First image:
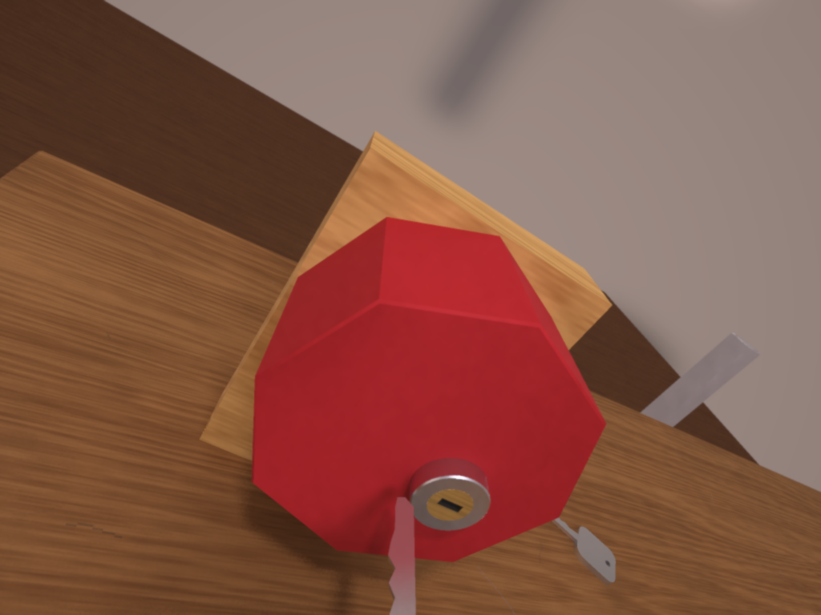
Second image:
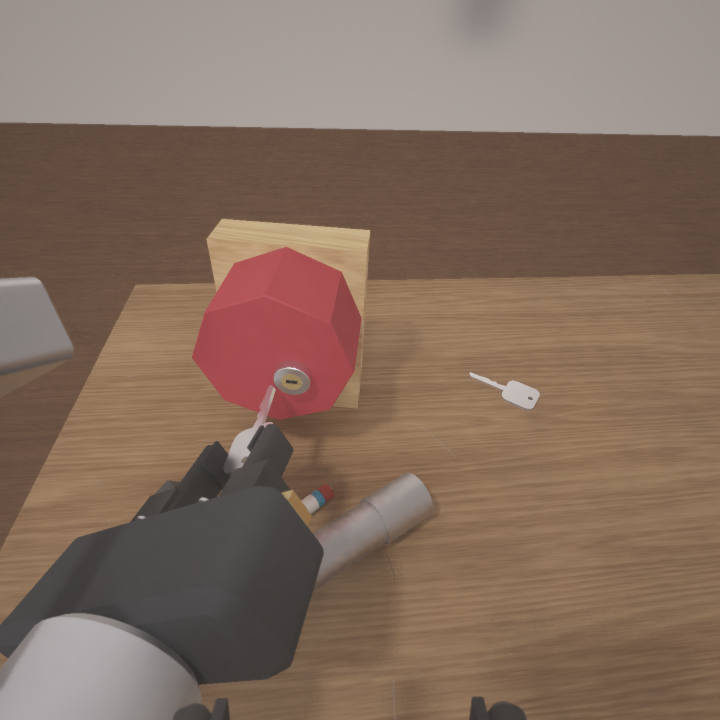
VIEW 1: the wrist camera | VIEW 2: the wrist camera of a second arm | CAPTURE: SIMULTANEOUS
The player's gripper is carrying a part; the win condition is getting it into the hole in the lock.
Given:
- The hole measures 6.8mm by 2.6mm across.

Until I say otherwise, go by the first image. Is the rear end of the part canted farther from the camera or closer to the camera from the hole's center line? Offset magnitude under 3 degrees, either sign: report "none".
none

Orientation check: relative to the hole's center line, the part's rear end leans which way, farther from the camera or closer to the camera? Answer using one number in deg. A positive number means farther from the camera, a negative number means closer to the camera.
0.0

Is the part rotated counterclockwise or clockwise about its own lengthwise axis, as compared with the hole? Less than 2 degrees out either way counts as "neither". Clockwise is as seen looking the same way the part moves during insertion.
Counterclockwise

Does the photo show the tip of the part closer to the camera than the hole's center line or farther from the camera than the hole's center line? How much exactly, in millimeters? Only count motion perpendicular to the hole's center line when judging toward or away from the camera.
Closer, 3 mm

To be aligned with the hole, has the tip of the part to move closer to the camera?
No

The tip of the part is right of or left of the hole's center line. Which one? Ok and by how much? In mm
Left, 13 mm

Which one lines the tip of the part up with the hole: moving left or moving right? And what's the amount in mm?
Right, 13 mm
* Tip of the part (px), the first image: (401, 499)
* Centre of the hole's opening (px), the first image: (450, 505)
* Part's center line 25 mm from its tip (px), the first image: (400, 596)
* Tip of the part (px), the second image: (271, 386)
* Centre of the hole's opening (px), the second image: (291, 382)
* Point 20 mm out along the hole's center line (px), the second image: (284, 407)
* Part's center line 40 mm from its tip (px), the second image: (253, 439)
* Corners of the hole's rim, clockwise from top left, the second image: (285, 379), (297, 380), (297, 384), (286, 383)
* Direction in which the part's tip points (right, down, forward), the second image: [0.08, -0.65, 0.76]
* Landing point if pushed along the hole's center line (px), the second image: (271, 386)
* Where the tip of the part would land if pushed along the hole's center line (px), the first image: (401, 499)
